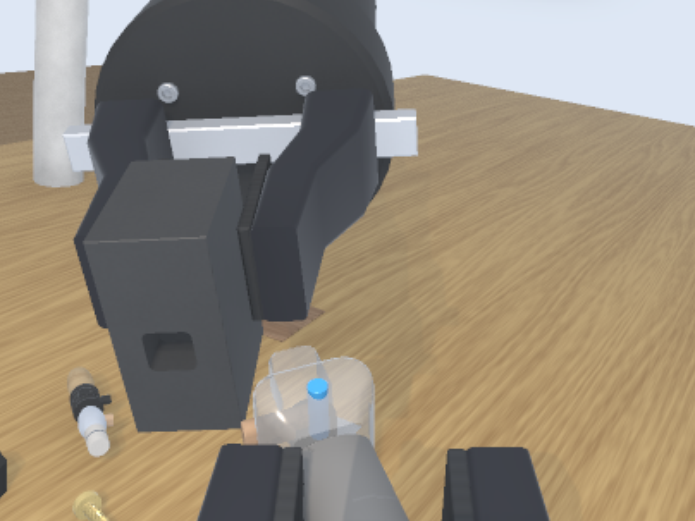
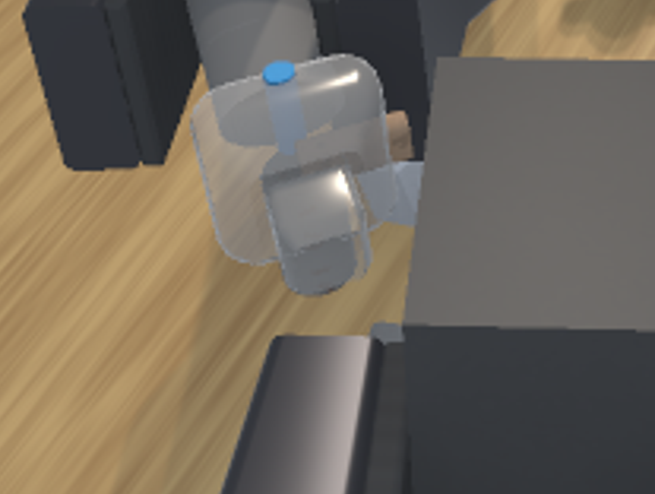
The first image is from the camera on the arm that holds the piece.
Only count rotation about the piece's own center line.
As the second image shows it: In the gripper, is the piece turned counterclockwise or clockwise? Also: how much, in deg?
0°
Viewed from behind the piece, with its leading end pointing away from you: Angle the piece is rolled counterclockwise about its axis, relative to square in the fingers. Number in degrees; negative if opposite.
0
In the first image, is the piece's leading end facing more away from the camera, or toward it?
Away
